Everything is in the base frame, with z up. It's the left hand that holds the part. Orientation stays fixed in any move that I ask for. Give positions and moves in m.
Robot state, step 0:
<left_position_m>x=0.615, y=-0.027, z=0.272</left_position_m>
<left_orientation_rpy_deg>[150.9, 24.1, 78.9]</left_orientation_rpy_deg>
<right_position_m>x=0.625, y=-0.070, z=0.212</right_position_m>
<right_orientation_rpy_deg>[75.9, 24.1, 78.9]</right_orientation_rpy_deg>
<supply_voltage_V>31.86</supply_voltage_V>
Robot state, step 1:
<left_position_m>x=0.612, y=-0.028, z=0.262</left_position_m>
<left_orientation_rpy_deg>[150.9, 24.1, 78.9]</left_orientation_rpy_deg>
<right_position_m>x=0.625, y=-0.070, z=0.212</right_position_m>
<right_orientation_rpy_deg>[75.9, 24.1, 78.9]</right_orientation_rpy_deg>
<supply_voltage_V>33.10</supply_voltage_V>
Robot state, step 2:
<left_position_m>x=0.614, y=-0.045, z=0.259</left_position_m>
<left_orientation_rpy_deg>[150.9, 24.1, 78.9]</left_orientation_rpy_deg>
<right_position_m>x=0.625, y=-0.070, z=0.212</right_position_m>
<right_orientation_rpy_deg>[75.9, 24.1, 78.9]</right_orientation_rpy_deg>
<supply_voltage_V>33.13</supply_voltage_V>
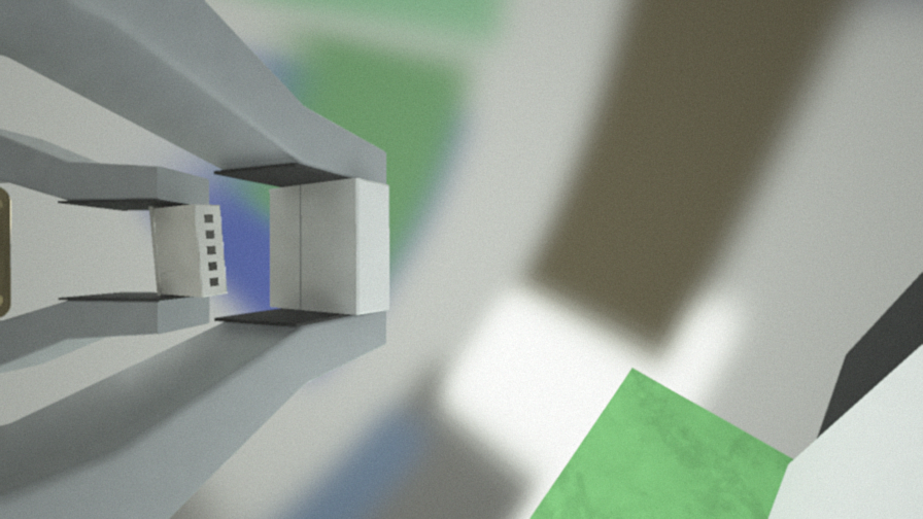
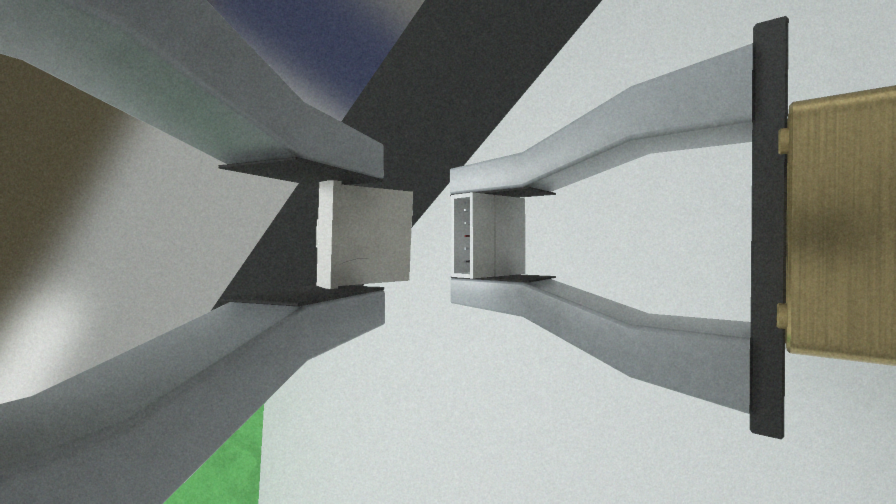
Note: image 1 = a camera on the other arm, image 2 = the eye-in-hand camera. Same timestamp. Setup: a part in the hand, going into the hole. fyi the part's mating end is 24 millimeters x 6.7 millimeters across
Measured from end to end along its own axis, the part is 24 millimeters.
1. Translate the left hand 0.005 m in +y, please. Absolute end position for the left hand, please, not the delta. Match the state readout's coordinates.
x=0.614, y=-0.040, z=0.259
